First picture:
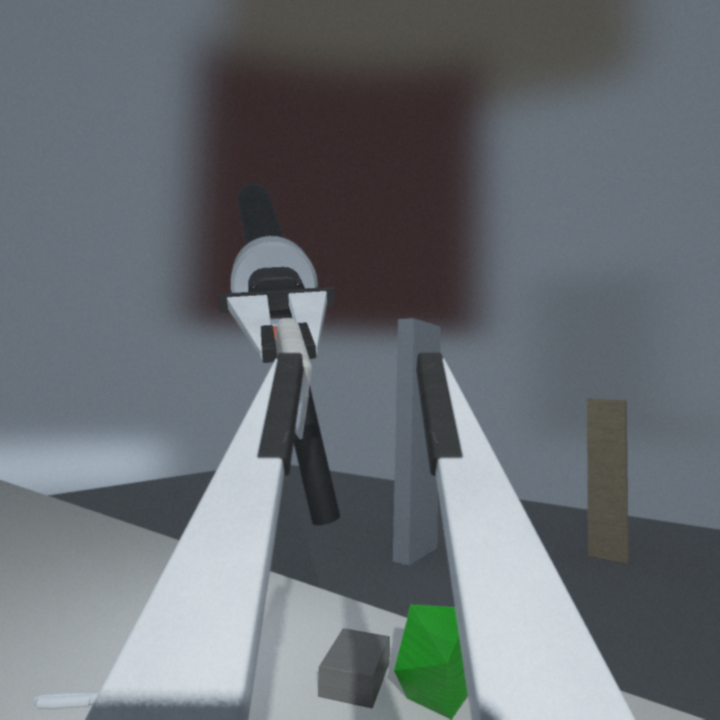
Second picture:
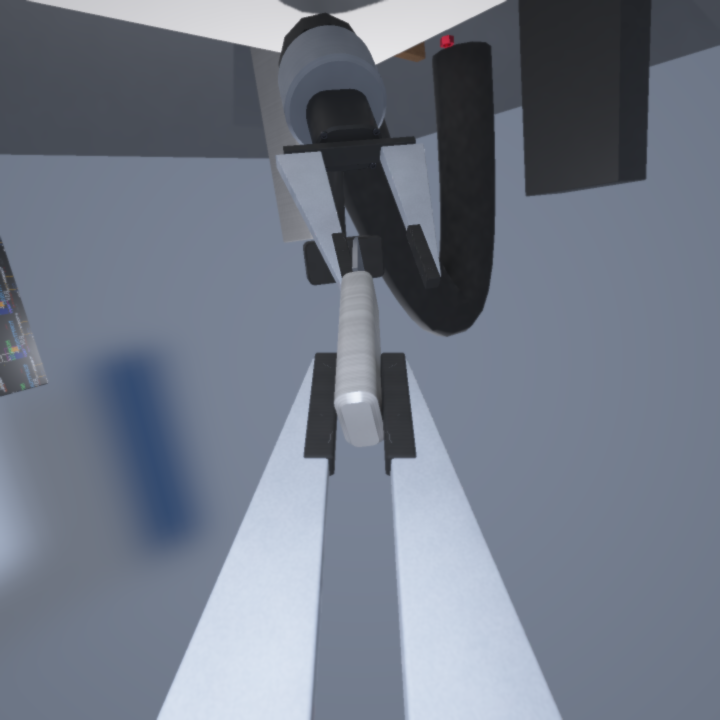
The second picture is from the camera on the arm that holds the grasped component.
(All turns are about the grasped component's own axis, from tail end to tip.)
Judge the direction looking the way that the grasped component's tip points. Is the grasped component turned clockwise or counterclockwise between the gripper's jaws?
counterclockwise
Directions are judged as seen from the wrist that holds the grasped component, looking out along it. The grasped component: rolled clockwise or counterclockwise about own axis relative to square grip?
counterclockwise
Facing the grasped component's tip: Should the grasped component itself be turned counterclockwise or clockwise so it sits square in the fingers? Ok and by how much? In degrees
counterclockwise, 11 deg
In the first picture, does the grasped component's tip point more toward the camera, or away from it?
toward
